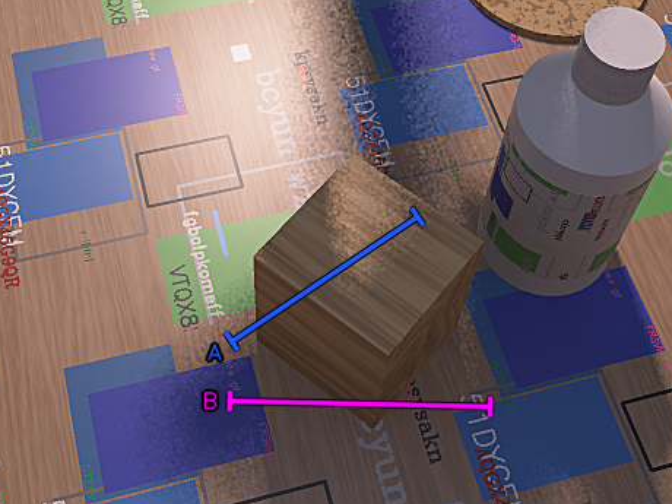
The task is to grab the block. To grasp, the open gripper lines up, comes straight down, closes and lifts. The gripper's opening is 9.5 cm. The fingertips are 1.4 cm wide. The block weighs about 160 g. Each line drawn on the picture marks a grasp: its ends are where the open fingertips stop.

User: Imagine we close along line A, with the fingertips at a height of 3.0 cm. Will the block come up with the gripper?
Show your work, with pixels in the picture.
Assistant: Open fingertips: (231, 341) and (417, 216)
Way in: clear.
The fingers overlap it by 4.3 cm from their tips.
Width at the pads: 6.4 cm
Once gripped, the pads press on it about 10° from head-on.
Weight: about 160 g
Center of mass: (363, 293), 1.8 cm horizontally from the middle of where it's gripped
The pads can hold that.
Answer: Yes.
